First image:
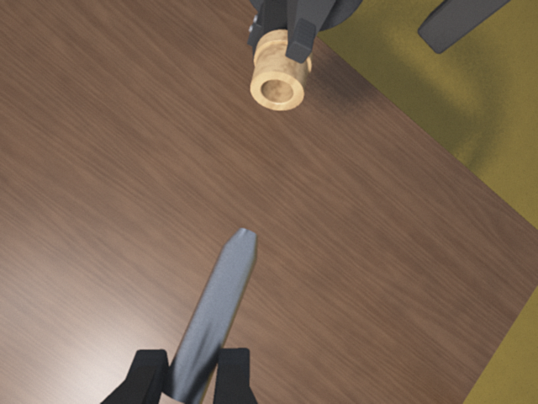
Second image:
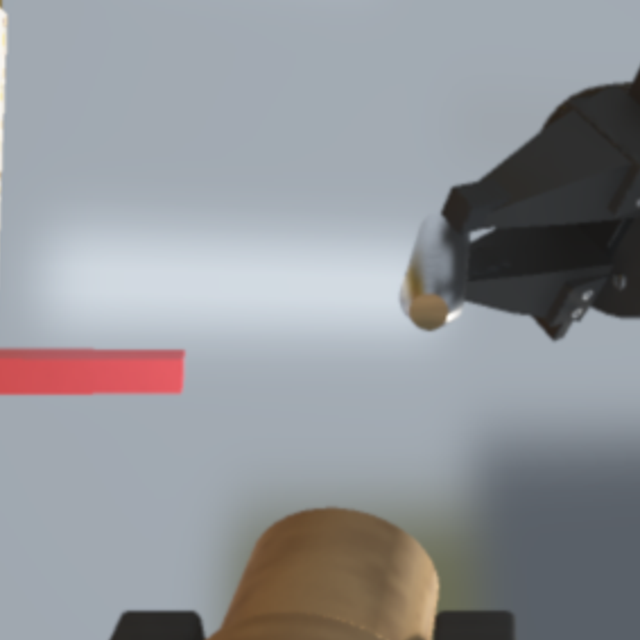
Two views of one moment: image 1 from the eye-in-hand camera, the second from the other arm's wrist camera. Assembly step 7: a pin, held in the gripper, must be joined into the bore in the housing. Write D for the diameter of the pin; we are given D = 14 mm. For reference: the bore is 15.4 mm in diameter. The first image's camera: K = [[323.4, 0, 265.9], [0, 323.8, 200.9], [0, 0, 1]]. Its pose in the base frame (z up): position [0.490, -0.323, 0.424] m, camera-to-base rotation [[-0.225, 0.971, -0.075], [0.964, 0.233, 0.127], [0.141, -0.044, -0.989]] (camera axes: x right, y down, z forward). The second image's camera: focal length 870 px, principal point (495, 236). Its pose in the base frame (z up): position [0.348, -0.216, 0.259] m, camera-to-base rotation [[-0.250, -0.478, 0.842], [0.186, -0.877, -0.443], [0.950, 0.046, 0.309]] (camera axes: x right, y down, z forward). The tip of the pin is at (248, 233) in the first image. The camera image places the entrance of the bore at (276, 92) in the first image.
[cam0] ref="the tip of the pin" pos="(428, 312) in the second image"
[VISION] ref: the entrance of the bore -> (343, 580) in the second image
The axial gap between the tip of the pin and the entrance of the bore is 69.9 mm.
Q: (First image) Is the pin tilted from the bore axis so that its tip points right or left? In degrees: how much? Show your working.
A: Tip at (248, 233)
50 mm back along its center line: (190, 373)
If it were straight, that would be at (218, 382)
The difference has a component of 29.1 px left
At about 3.16 px/mm, that's 29.1 / 3.16 = 9.2 mm
Its back end leans asin(9.2 / 50) = 11° that way, so its tip points right
=> 11° right
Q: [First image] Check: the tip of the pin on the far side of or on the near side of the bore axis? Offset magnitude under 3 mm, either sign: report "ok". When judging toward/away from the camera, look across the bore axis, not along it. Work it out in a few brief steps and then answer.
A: The first image: tip at (248, 233), bore at (276, 92)
The second image: tip at (428, 312), bore at (343, 580)
Let g be the gap along the axis, d the offset away from the first image's camera, and s the offset to the right in the first image
s ≈ -0.3 mm
In the first image it looks 51.2 mm out along the axis: 0.75 g + 0.66 d = 51.2
In the second image it looks 1.8 mm across the axis (right is positive): -1.0 d + 0.01 s = 1.8
Solving: g = 69.9 mm, d = -1.8 mm
=> ok
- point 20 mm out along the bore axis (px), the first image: (269, 127)
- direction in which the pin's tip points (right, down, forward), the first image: [0.35, -0.86, 0.38]
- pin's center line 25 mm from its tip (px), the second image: (436, 273)
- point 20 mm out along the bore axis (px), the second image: (373, 476)
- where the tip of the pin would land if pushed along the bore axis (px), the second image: (356, 585)
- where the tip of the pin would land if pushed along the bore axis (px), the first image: (276, 89)
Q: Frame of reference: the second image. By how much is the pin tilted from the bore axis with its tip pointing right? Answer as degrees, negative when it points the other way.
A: 1
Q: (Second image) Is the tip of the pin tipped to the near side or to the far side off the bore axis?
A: near side
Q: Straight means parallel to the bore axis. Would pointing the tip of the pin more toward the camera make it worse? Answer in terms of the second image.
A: Yes
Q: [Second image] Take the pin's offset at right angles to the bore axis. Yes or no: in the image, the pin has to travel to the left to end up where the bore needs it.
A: Yes
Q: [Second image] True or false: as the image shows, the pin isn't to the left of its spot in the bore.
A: True
